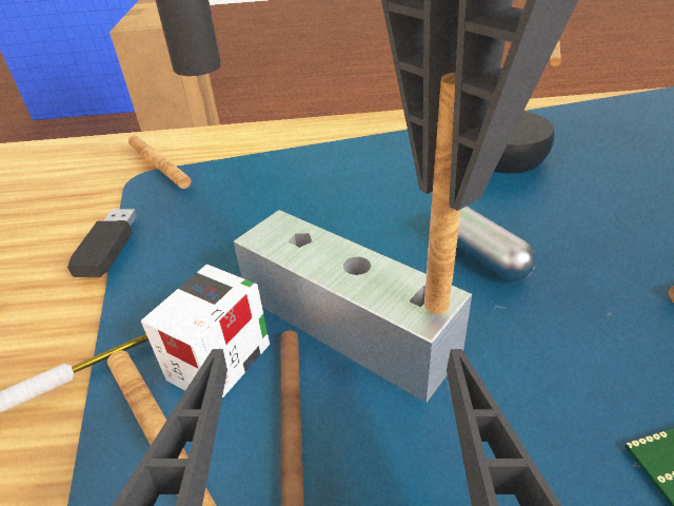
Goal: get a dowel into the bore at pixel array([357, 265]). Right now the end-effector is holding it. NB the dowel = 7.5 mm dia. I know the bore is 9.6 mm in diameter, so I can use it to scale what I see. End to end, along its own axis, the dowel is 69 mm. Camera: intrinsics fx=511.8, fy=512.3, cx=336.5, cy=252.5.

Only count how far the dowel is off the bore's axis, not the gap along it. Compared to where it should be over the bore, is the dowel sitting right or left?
right

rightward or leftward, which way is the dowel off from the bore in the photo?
rightward

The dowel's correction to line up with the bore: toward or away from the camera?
Away

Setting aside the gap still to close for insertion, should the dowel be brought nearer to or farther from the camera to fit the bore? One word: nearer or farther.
farther

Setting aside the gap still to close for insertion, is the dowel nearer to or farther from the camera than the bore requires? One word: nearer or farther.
nearer
